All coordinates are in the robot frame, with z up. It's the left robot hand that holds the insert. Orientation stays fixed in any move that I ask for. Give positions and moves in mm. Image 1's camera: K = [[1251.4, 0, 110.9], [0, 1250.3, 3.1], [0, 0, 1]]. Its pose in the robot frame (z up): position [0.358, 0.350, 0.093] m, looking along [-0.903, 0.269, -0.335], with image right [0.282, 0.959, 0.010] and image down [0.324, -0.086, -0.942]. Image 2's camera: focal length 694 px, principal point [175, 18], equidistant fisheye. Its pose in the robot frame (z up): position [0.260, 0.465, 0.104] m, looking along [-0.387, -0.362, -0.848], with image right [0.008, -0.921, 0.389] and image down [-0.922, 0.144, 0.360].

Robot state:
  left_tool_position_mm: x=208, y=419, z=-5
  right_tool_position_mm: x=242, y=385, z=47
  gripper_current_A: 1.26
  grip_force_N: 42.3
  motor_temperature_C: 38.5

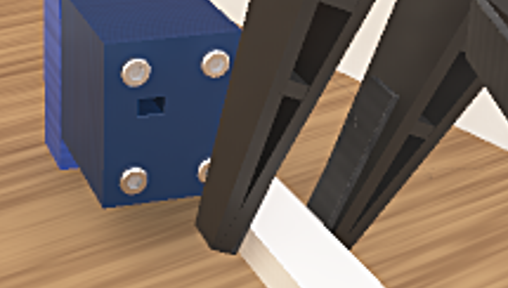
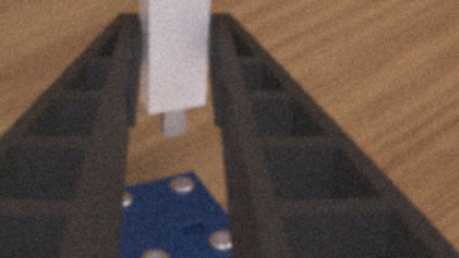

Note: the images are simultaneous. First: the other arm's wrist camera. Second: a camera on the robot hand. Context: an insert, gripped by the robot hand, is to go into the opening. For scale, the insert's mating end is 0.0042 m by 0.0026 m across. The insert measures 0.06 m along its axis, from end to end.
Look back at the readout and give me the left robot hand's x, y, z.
x=208, y=419, z=-5
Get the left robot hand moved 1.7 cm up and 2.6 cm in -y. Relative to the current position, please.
x=0, y=-26, z=17
